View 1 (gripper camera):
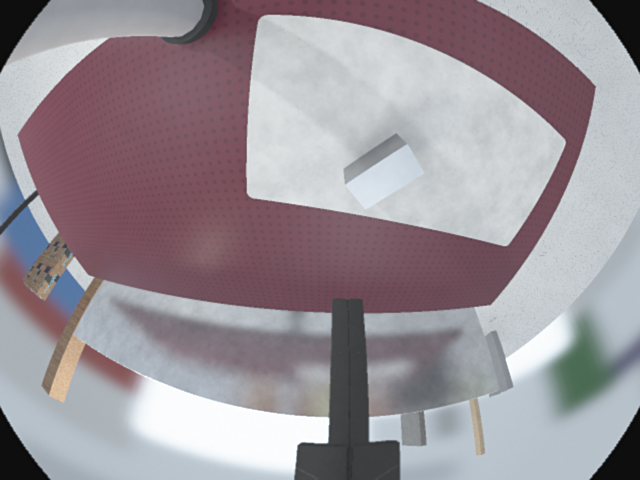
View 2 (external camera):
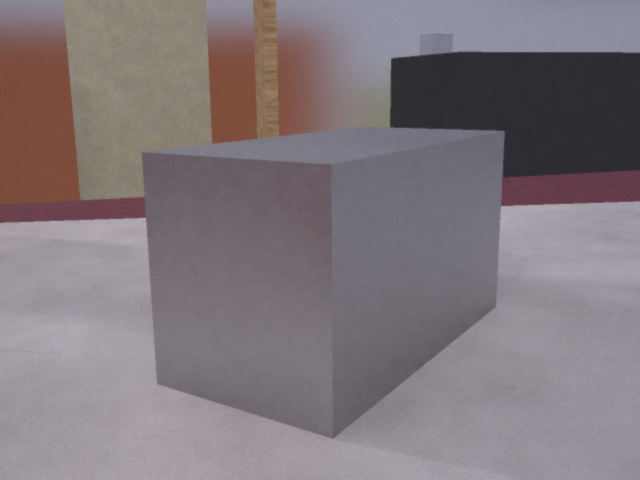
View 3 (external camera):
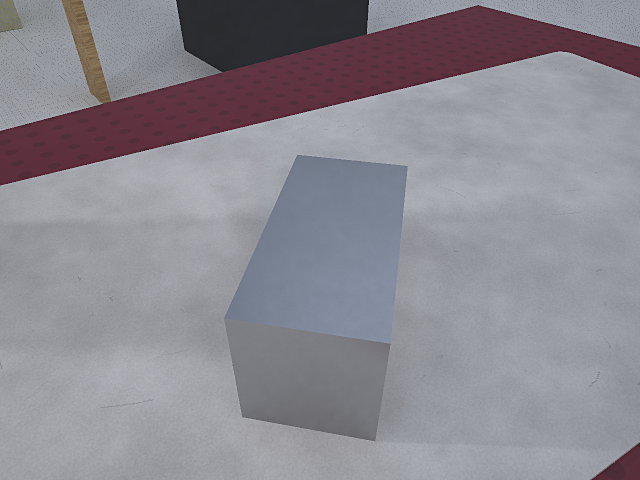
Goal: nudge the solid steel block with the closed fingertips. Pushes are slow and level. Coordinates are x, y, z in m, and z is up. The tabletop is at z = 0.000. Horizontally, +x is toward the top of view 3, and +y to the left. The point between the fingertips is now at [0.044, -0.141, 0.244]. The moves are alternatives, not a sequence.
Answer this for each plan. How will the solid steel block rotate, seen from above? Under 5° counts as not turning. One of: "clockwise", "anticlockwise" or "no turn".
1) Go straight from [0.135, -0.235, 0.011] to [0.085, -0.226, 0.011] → clockwise
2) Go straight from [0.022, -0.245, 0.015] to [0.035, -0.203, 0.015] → clockwise
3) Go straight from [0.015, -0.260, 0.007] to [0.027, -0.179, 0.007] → clockwise
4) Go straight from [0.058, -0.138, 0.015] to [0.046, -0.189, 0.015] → anticlockwise
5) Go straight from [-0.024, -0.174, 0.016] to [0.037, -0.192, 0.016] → no turn
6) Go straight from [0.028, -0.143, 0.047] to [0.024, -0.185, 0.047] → anticlockwise
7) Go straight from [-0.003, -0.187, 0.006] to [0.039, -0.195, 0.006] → no turn
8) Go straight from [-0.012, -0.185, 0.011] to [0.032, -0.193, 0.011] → no turn
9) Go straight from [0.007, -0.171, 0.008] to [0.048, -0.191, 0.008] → no turn
